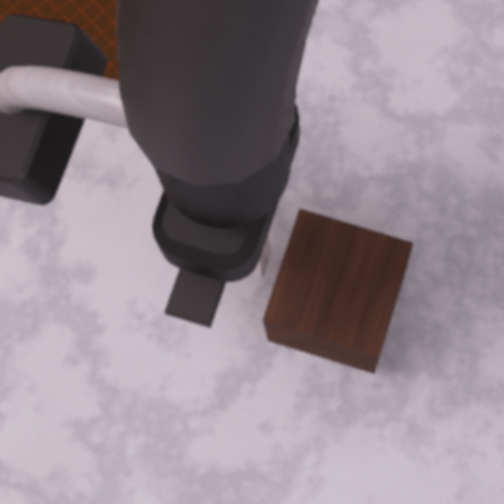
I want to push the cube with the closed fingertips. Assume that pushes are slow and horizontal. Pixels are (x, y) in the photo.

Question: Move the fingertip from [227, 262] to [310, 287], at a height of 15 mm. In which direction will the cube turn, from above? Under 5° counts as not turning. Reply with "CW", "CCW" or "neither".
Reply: neither
